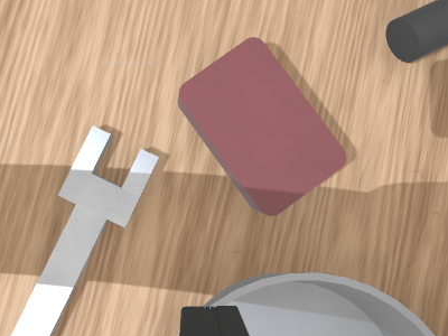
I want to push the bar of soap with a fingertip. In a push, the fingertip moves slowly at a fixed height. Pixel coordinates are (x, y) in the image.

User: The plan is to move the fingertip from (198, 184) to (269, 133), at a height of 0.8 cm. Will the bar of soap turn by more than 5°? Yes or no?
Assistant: Yes
